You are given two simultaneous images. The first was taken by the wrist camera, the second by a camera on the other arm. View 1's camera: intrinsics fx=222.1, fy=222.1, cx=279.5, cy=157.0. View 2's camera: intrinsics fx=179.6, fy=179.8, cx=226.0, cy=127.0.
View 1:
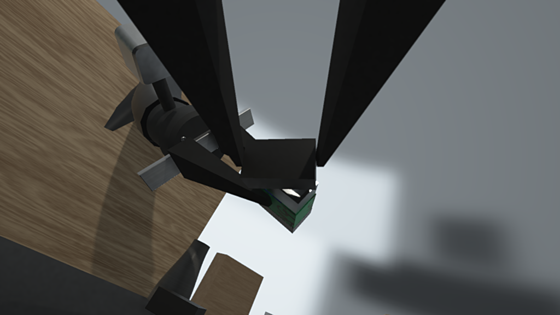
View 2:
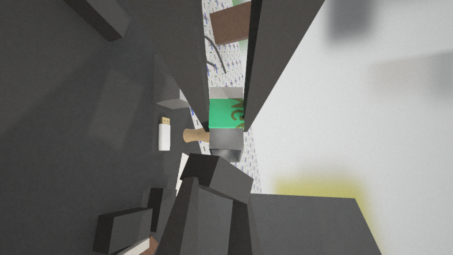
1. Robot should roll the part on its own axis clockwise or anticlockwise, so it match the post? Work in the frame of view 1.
clockwise

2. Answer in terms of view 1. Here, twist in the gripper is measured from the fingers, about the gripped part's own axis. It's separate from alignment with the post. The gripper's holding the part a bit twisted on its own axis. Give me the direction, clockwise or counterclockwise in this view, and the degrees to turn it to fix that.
Counterclockwise, 5°

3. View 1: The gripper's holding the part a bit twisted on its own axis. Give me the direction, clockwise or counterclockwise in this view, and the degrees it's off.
Clockwise, 5°

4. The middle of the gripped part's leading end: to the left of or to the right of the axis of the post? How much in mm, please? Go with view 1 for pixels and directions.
left, 2 mm

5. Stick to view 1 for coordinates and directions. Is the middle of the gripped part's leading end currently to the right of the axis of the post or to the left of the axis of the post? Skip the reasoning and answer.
left

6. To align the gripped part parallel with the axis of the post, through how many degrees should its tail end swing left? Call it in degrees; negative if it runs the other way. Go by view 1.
-11

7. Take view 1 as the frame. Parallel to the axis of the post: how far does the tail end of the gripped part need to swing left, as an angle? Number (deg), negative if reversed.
-11

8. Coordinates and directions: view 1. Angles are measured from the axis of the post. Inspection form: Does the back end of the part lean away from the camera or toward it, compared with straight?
The back end leans 13° toward the camera.

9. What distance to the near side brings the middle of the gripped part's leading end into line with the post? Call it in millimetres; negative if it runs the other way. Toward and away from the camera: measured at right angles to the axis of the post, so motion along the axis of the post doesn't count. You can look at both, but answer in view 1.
-1
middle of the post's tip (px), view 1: (286, 176)
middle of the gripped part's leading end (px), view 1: (283, 170)
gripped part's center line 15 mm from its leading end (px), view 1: (279, 160)
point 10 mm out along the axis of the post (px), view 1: (286, 167)
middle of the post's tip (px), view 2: (226, 156)
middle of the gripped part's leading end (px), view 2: (223, 166)
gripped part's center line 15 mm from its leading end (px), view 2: (216, 187)
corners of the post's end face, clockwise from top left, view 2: (208, 148), (244, 148), (239, 162), (213, 162)
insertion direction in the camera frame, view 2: [0.00, -0.92, 0.40]
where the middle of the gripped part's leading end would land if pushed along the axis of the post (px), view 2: (223, 156)
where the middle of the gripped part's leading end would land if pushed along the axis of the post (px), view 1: (282, 176)
